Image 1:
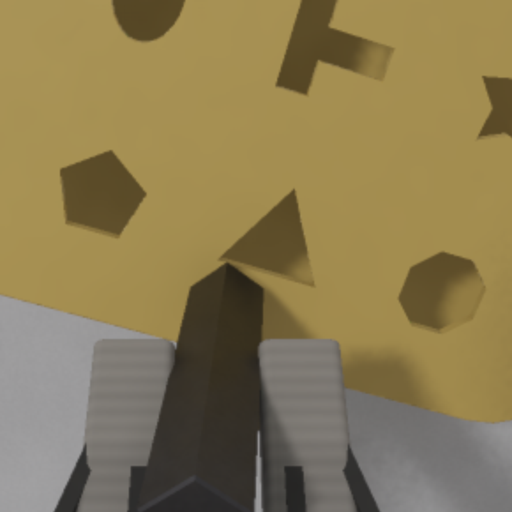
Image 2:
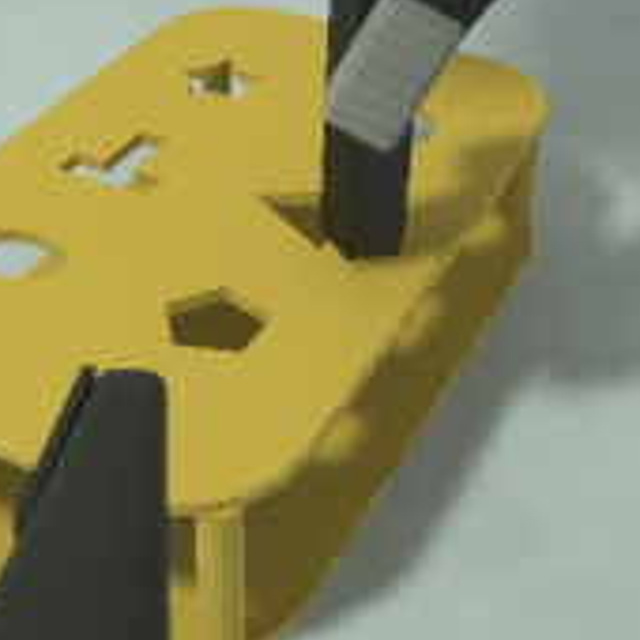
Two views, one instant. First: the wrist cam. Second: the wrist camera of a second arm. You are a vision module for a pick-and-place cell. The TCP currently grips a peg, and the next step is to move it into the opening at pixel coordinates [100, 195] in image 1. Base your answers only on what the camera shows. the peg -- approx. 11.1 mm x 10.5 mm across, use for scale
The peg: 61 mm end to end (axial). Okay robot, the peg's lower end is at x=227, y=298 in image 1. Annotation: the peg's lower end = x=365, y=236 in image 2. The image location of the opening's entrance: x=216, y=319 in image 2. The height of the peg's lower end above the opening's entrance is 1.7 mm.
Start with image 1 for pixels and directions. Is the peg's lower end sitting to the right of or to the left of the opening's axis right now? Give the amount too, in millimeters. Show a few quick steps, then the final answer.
Leading end at x=227, y=298, opening at x=100, y=195
Gap along the axis ≈ 1.7 mm
Pushed straight in, it lands at x=227, y=294
Its miss has a component of 140.9 px to the right
Scale that way ≈ 6.74 px/mm
Offset = 140.9 / 6.74 = 20.9 mm
=> 20.9 mm right

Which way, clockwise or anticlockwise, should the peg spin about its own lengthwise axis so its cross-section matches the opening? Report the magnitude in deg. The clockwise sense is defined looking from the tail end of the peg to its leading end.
16° clockwise

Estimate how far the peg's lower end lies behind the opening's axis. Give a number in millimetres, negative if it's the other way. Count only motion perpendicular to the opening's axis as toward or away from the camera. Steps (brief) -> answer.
Image 1: leading end at x=227, y=298, opening at x=100, y=195
Image 2: leading end at x=365, y=236, opening at x=216, y=319
Let g be the gap along the axis, d the offset away from image 1's camera, and s the offset to the right in image 1
s ≈ 20.9 mm
In image 1 it looks 5.3 mm out along the axis: 0.27 g + 0.93 d - 0.27 s = 5.3
In image 2 it looks 10.2 mm out along the axis: 0.8 g - 0.24 d + 0.55 s = 10.2
Solving: g = 1.8 mm, d = 11.3 mm
=> 11.3

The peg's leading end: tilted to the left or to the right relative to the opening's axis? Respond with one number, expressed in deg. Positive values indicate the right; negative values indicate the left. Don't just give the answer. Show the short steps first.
Leading end at x=227, y=298
50 mm back along its center line: x=203, y=470
If it were straight, that would be at x=231, y=465
The difference has a component of 26.5 px to the left
At about 9.64 px/mm, that's 26.5 / 9.64 = 2.7 mm
Its tail end leans asin(2.7 / 50) = 3° that way, so its leading end points to the right
=> 3

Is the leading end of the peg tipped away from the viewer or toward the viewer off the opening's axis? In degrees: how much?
1° toward
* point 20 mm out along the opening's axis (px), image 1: x=82, y=234
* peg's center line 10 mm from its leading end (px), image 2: x=369, y=170
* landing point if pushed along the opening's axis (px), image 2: x=364, y=247
